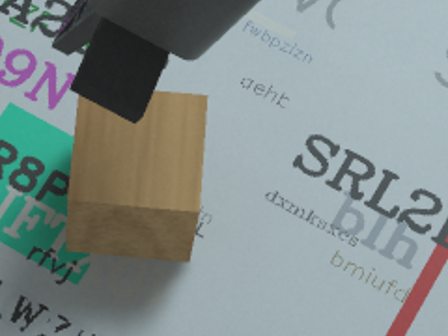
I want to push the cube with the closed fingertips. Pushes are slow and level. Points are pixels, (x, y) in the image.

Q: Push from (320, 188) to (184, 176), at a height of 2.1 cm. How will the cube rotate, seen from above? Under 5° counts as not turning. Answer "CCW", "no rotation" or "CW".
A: no rotation
